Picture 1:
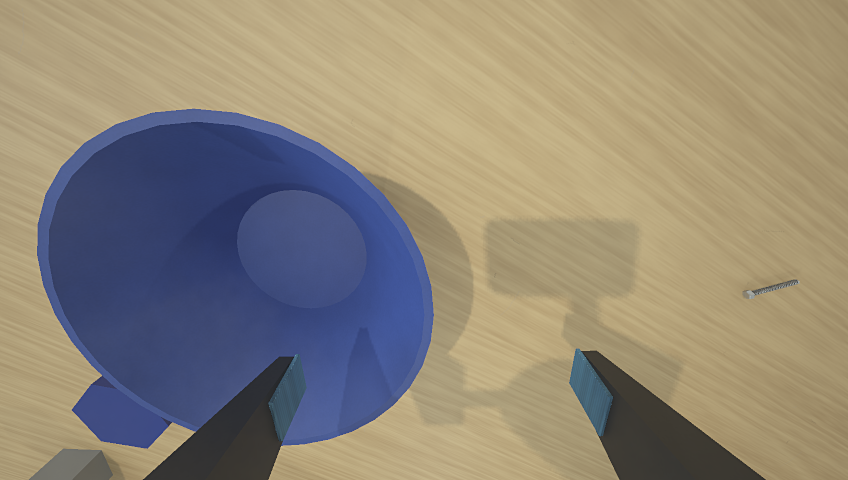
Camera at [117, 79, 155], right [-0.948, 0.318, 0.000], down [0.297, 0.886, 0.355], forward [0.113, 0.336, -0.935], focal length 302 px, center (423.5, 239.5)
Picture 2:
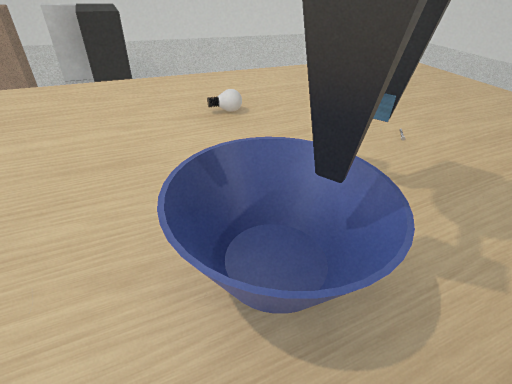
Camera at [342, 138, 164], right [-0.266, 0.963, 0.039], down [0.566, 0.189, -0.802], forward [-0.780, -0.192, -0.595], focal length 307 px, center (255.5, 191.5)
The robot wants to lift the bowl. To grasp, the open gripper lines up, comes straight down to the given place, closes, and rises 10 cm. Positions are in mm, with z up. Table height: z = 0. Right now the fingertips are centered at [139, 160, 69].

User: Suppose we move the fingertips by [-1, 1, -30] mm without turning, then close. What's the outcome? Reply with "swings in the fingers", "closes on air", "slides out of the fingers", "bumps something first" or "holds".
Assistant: swings in the fingers

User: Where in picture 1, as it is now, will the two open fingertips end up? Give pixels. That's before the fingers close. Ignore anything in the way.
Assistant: [329, 322] and [543, 318]

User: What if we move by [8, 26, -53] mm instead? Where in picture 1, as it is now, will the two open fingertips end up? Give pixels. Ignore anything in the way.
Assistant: [346, 337] and [520, 334]

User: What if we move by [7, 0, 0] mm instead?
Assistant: [286, 375] and [553, 370]

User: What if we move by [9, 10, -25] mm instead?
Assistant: [316, 350] and [530, 346]
